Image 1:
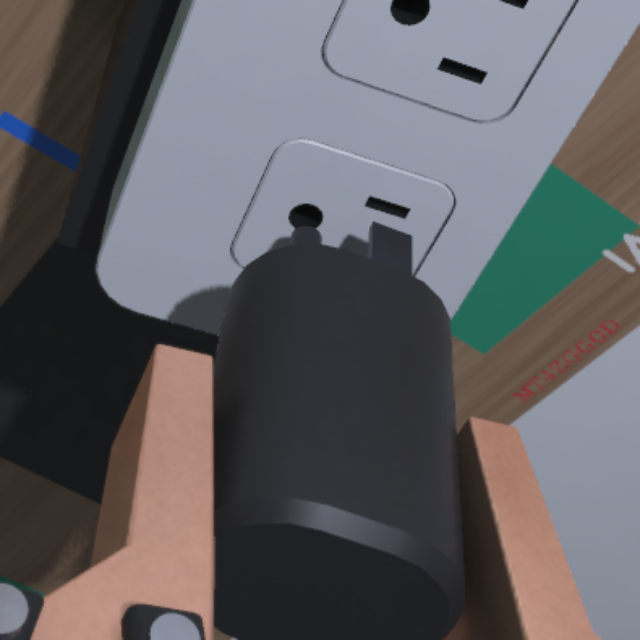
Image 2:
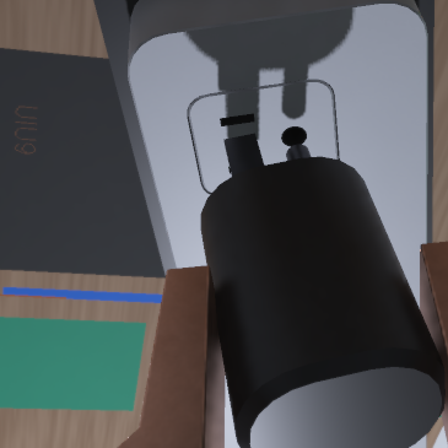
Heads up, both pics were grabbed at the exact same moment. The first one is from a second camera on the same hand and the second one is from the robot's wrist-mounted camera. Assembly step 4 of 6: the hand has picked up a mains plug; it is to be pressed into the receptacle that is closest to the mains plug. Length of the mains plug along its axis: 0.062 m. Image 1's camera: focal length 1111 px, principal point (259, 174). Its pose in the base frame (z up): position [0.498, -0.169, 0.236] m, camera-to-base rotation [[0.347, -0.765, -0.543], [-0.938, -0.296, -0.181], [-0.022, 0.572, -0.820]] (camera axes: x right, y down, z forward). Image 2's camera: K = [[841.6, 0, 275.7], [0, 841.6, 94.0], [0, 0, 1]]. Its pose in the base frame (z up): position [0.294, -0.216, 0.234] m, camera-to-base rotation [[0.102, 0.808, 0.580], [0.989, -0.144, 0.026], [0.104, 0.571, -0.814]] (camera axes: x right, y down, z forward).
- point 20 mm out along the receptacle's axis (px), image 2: (276, 206)
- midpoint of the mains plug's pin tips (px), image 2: (268, 157)
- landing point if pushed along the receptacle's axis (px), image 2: (266, 141)
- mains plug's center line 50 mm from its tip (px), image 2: (327, 358)
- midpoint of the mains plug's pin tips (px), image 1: (342, 249)
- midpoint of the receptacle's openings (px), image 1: (340, 228)
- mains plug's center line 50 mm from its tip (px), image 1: (323, 513)
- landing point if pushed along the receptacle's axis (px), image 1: (341, 227)
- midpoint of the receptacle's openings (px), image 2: (266, 140)
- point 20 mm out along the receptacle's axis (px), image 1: (346, 314)
